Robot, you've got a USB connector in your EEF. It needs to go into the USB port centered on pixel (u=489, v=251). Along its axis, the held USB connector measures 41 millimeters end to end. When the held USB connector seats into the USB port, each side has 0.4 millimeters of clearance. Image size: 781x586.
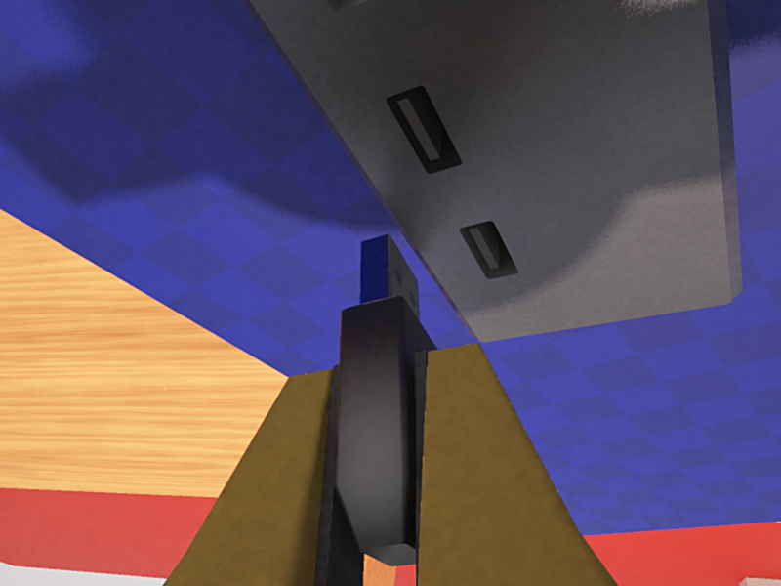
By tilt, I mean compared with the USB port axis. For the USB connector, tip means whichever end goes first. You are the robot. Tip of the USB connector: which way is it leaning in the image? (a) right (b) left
b

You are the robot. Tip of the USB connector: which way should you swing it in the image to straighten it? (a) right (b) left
a

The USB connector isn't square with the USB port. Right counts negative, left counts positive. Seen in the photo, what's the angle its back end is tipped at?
-8°

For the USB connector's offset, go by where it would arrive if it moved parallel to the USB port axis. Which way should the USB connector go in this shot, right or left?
It should go right.

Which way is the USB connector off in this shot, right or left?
It's off to the left.

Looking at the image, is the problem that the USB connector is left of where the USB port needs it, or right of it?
It's left of it.

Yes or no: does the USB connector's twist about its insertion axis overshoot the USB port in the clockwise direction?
Yes

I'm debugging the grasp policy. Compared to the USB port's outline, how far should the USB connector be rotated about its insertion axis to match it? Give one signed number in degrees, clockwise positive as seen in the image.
-5°

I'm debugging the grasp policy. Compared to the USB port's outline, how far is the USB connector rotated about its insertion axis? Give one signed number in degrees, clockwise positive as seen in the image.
5°
